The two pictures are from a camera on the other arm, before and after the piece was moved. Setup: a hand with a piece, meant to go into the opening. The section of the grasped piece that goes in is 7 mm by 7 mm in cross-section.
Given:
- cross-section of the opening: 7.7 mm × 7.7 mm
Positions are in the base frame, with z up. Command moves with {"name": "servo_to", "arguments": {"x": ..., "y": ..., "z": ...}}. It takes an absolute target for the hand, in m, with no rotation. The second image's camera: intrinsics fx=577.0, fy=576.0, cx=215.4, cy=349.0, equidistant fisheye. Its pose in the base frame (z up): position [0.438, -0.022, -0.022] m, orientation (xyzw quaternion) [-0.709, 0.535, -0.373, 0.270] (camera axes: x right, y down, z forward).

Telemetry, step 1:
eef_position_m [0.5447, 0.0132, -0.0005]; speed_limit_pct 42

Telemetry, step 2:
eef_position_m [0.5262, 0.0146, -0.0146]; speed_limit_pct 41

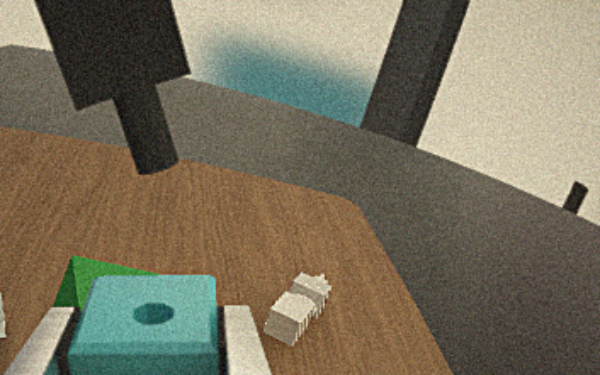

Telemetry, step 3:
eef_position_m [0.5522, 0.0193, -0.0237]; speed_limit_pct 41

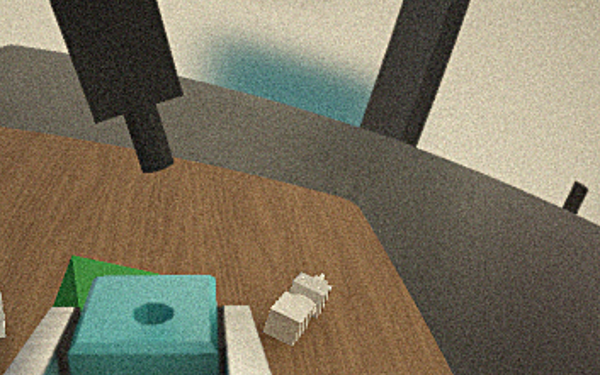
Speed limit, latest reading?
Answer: 41%
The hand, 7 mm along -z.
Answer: {"name": "servo_to", "arguments": {"x": 0.5522, "y": 0.0193, "z": -0.0307}}
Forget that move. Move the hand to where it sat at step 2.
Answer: {"name": "servo_to", "arguments": {"x": 0.5262, "y": 0.0146, "z": -0.0146}}
